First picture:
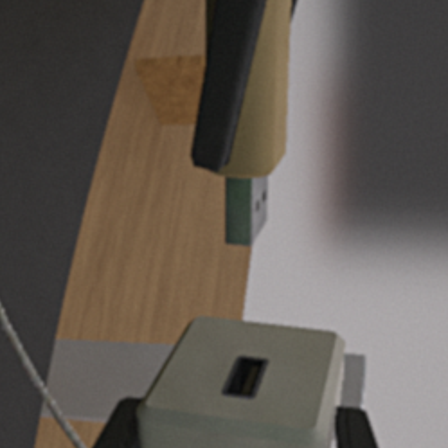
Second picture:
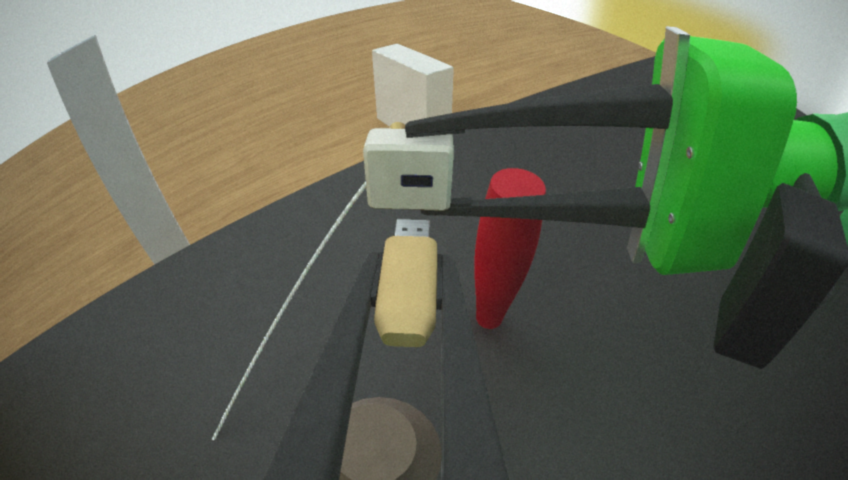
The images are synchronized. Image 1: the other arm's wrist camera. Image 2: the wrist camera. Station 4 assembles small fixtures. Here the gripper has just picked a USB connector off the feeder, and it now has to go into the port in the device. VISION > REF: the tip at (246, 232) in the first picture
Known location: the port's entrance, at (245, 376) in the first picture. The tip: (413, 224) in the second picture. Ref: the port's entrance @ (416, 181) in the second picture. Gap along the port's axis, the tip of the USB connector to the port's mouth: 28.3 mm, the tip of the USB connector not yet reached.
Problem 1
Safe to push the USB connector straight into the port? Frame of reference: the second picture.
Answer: Yes. It's lined up and straight, so push it straight in.
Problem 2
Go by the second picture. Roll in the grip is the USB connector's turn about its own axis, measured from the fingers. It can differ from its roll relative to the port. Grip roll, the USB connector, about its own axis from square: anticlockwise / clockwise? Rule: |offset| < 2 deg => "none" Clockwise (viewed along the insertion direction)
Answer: none
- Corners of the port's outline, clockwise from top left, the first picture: (240, 357), (264, 360), (251, 396), (225, 393)
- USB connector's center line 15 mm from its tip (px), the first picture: (247, 144)
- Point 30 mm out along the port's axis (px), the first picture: (246, 222)
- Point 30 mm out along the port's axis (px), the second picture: (412, 227)
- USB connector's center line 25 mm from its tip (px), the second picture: (408, 274)
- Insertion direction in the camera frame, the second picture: [0.03, -0.68, 0.73]
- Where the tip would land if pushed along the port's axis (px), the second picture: (416, 181)
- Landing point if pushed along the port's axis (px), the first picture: (245, 376)
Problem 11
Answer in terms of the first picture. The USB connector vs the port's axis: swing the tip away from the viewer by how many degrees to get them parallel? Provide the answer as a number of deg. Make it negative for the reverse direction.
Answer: 0
